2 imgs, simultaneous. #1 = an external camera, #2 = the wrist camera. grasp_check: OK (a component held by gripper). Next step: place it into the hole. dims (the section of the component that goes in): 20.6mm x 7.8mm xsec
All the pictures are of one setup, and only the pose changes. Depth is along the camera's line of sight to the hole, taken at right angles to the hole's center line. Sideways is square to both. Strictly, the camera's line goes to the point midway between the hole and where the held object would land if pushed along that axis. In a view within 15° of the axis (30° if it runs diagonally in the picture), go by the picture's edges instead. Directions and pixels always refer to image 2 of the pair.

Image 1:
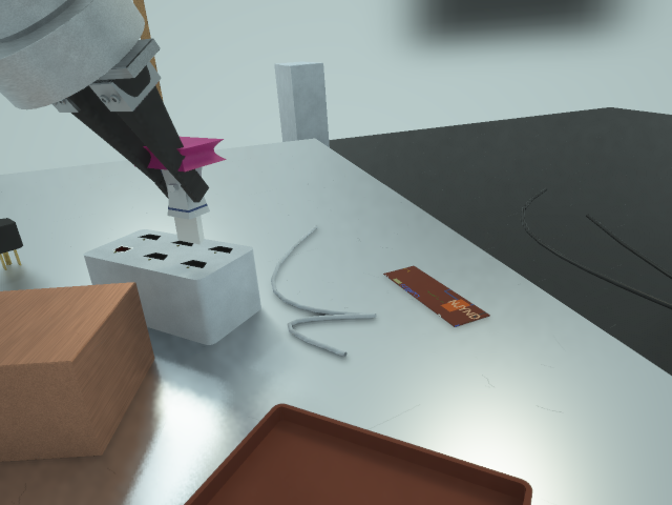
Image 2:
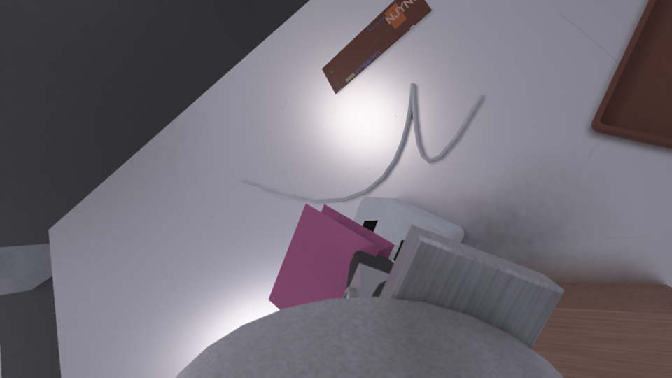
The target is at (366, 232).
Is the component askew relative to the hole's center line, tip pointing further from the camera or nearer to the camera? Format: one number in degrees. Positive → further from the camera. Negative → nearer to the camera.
0

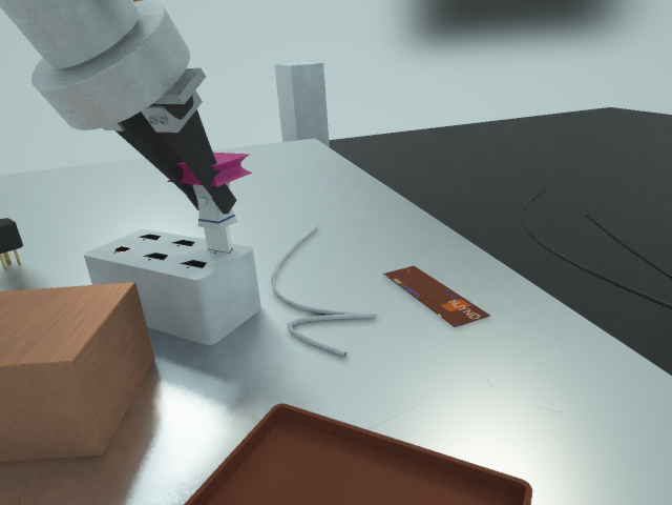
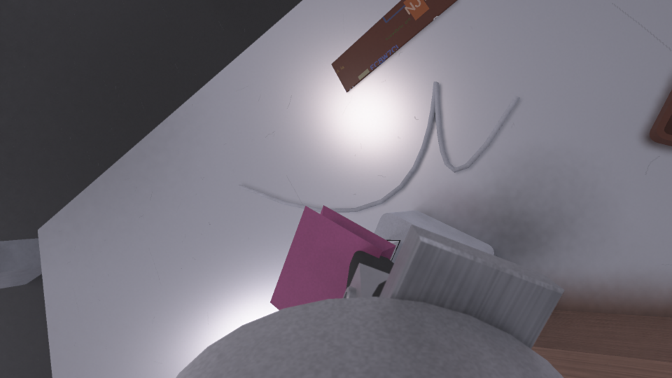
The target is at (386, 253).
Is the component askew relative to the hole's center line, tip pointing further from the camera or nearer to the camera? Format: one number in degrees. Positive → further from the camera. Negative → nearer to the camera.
0

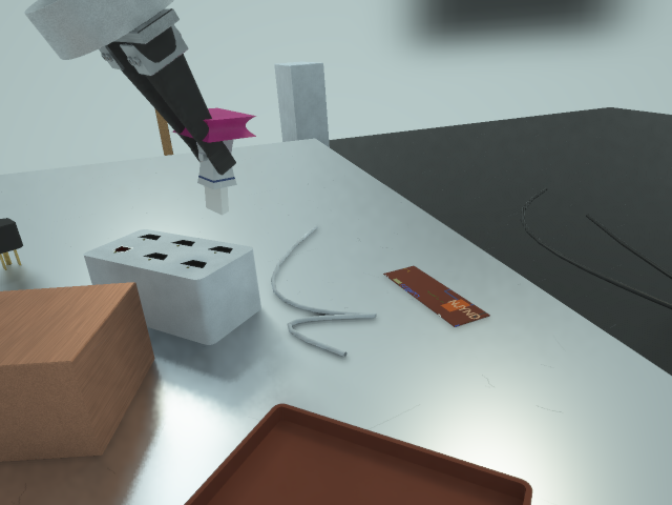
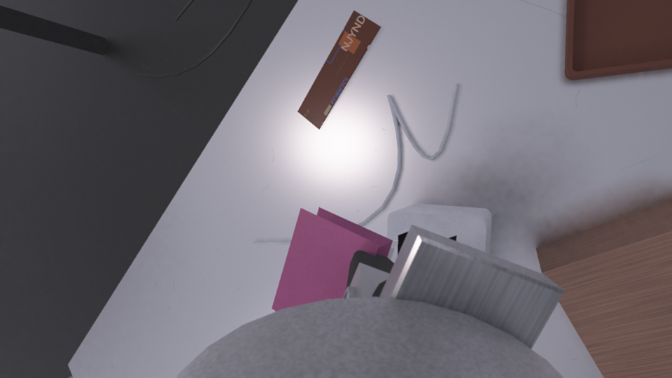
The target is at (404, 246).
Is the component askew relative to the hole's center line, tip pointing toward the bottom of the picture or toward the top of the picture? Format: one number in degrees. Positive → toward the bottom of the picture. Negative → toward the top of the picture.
5

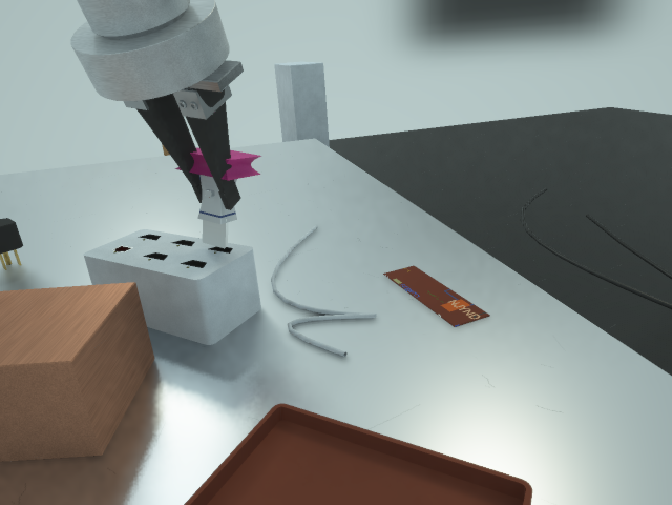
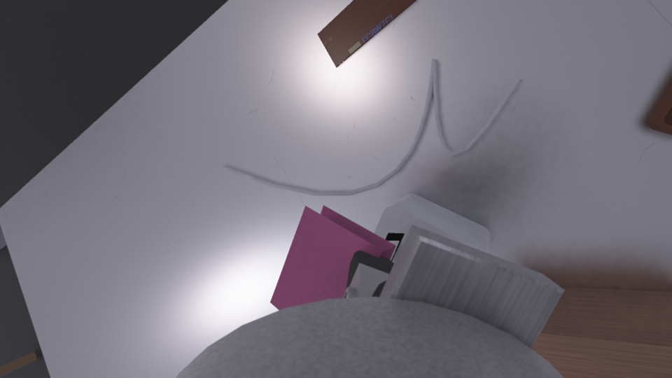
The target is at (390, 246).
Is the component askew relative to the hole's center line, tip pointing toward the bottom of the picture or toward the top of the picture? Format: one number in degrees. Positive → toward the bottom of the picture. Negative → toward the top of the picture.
9

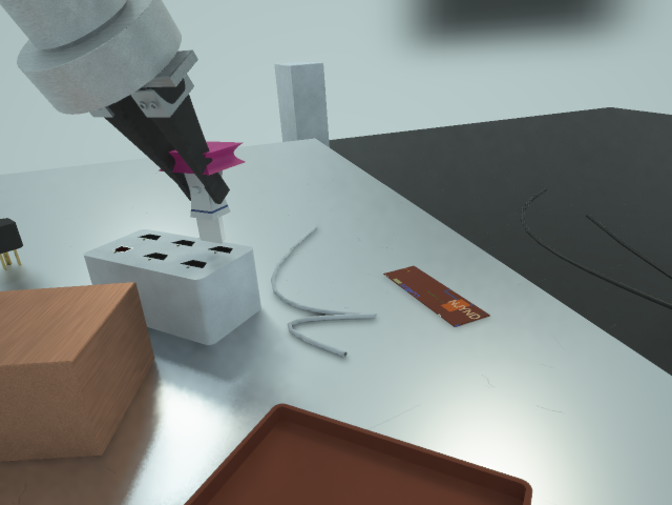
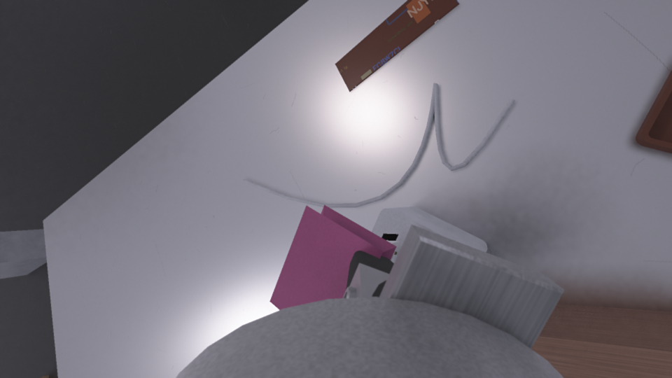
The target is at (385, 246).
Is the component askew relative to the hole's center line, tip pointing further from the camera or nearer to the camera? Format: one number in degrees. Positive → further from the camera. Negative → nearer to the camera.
0

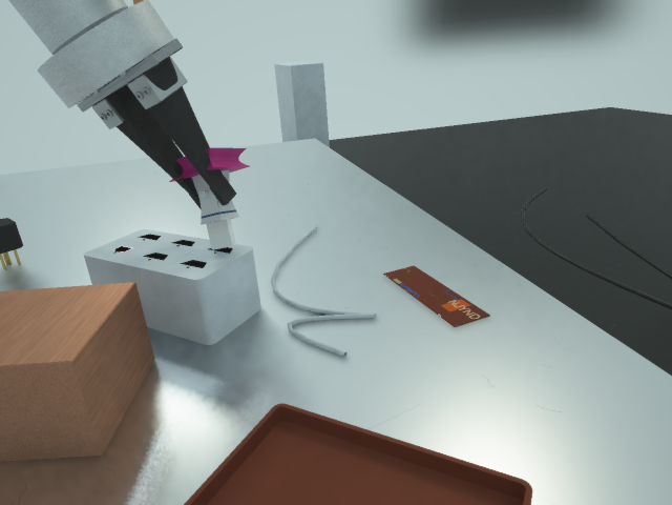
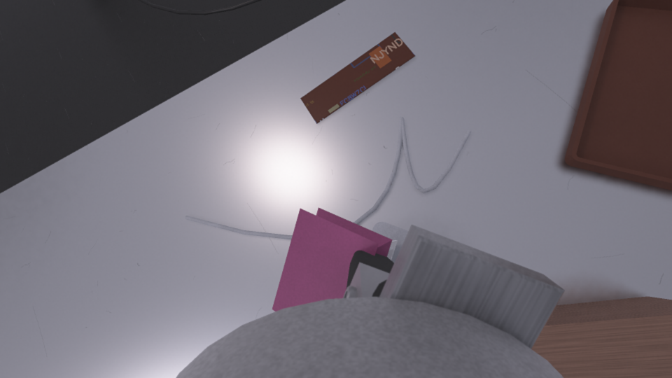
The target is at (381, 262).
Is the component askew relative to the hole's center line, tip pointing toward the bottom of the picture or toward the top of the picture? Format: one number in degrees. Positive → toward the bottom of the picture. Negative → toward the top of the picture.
-10
